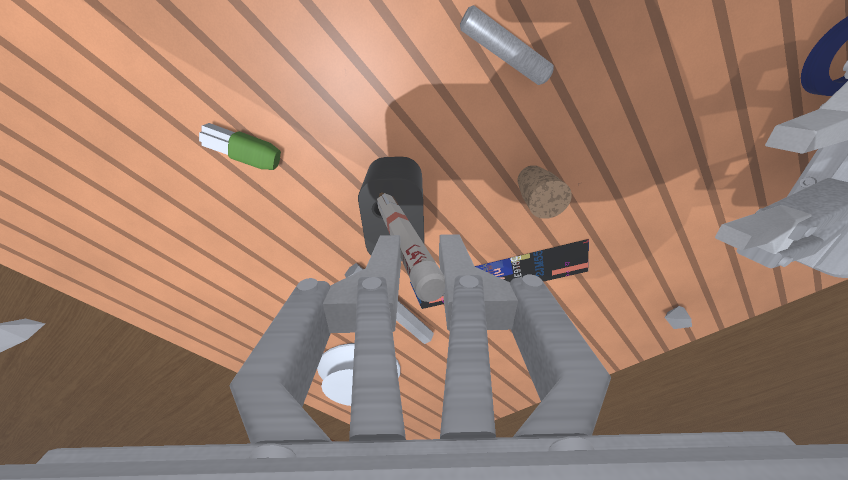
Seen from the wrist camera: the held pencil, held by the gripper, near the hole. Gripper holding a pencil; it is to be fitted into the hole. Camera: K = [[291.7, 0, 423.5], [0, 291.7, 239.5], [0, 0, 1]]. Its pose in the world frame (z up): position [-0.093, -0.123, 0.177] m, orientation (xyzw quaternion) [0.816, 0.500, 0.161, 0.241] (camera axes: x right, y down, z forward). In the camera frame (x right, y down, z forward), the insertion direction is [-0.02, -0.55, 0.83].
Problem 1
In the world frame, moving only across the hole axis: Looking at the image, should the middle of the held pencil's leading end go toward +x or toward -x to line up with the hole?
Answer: +x

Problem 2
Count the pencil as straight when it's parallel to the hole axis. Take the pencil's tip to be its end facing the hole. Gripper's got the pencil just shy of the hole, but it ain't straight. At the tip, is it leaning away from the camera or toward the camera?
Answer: Away

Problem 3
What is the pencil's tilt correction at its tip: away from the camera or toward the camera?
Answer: The tip needs 11° toward the camera.

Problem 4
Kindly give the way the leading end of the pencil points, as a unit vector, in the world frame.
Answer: [-0.01, -0.29, -0.96]

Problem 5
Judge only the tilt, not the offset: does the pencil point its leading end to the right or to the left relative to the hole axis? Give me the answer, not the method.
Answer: left

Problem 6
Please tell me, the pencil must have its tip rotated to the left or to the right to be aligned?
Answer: To the right.

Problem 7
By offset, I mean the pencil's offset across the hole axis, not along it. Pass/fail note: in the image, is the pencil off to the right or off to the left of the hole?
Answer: Off to the left

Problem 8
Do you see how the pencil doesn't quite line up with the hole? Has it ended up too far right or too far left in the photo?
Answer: It's ended up too far left.

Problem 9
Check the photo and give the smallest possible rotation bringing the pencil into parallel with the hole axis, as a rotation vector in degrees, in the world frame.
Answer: [17, -1, 0]

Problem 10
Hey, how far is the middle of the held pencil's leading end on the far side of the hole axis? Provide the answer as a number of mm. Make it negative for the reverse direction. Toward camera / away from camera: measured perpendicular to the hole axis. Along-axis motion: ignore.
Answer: -10.0
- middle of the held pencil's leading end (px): (380, 192)
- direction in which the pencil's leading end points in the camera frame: [-0.28, -0.43, 0.86]
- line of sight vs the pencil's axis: 19 degrees
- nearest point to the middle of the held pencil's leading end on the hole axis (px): (382, 210)
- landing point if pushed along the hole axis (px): (380, 191)
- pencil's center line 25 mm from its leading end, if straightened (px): (375, 216)
